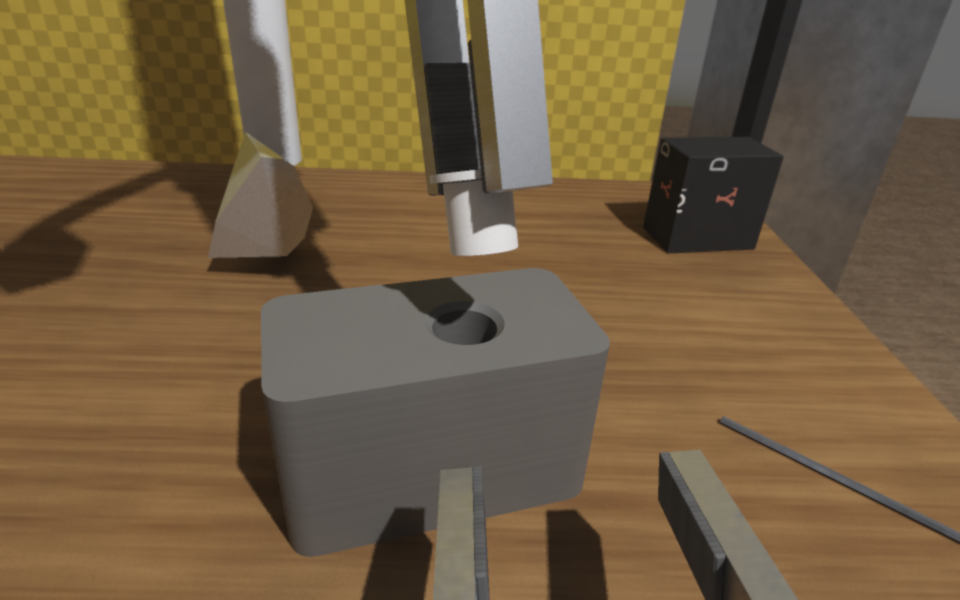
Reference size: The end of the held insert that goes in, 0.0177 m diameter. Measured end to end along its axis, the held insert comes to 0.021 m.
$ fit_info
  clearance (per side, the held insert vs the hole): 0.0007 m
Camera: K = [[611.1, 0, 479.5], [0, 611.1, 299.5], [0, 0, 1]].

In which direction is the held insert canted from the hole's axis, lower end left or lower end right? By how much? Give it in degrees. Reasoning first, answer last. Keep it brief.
Lower end at (484, 250)
20 mm back along its center line: (476, 172)
If it were straight, that would be at (488, 176)
The difference has a component of 12.1 px left
At about 3.99 px/mm, that's 12.1 / 3.99 = 3.0 mm
Its tail end leans asin(3.0 / 20) = 9° that way, so its lower end points right
Answer: Right, 9°
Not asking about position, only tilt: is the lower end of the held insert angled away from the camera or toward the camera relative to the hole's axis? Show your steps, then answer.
If it were straight, the held insert would be seen about 63° from end-on
It's seen about 83° from end-on
Its tail end leans 83 - 63 = 20° away from the camera, so its lower end points toward the camera
Answer: Toward
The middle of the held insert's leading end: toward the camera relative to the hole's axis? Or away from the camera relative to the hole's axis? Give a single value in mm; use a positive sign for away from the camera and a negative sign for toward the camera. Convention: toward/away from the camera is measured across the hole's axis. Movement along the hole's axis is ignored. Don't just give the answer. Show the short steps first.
Lower end at (484, 250), hole at (465, 321)
Gap along the axis ≈ 25.6 mm
Pushed straight in, it lands at (480, 330)
Its miss has a component of 8.3 px toward the camera
Scale that way ≈ 1.94 px/mm
Offset = 8.3 / 1.94 = 4.3 mm
Answer: -4.3
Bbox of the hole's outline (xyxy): [432, 304, 497, 340]
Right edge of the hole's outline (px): (497, 323)
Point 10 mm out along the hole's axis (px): (466, 292)
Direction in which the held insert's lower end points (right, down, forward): [0.11, 0.97, 0.20]
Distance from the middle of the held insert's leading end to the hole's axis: 6.2 mm
